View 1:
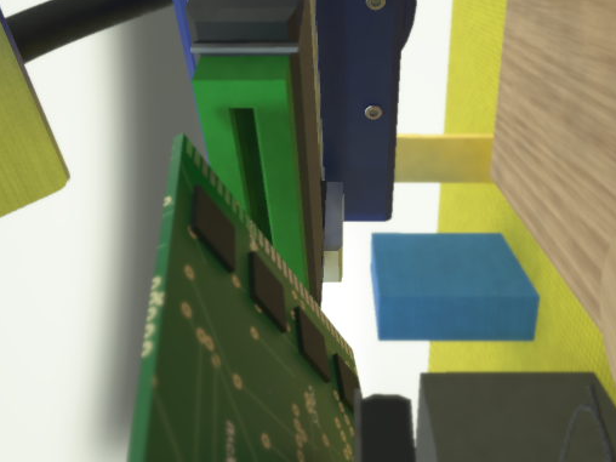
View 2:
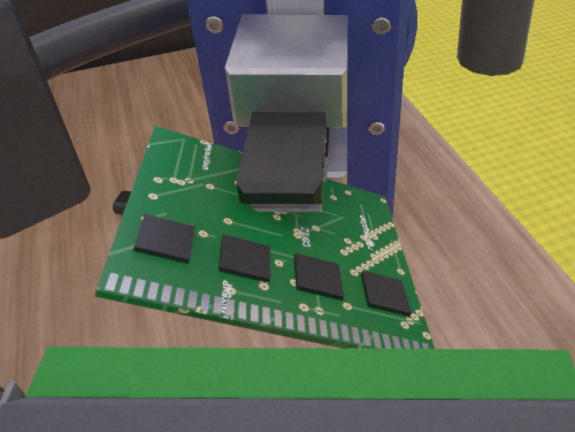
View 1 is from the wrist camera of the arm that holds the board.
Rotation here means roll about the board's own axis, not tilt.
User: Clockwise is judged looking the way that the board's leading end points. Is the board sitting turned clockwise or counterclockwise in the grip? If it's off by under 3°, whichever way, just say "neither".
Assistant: Counterclockwise
